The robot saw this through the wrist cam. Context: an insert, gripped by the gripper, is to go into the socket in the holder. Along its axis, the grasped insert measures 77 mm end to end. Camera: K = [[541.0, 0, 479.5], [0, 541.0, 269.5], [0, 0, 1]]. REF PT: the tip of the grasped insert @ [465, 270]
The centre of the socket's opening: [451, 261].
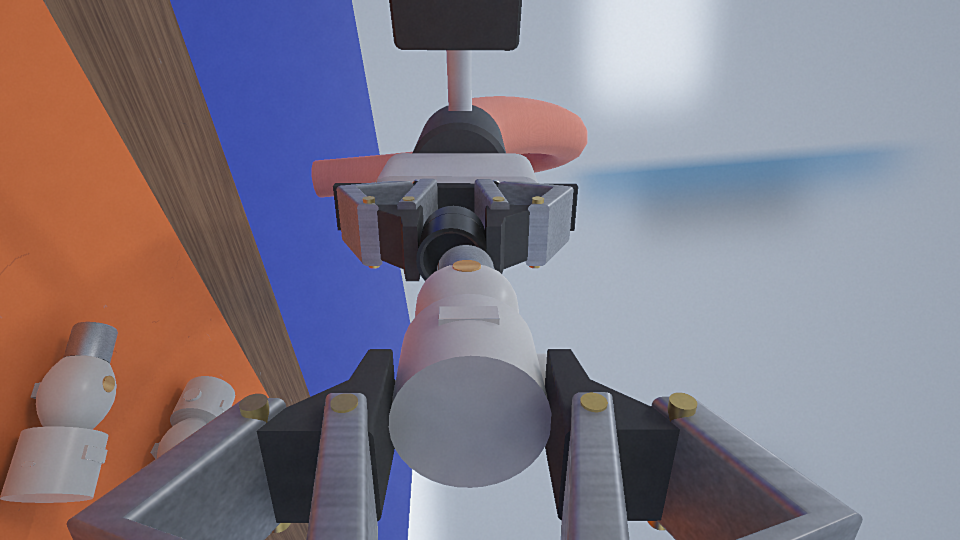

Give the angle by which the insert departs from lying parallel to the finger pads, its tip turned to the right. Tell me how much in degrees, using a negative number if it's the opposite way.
-1
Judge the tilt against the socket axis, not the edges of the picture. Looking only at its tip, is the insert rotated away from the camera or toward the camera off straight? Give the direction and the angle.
Away from the camera, 2°
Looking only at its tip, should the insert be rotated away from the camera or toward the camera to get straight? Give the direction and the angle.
Toward the camera, 2°
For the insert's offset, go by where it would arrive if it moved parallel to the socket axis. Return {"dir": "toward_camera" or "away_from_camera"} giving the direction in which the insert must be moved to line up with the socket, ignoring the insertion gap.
{"dir": "away_from_camera"}
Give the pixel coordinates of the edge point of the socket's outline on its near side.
[452, 234]
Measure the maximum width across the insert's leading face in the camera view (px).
54
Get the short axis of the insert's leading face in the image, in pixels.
50
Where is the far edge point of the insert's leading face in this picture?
[464, 295]
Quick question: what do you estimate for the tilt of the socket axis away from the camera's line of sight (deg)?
24
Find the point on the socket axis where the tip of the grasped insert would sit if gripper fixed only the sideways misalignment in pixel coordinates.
[450, 272]
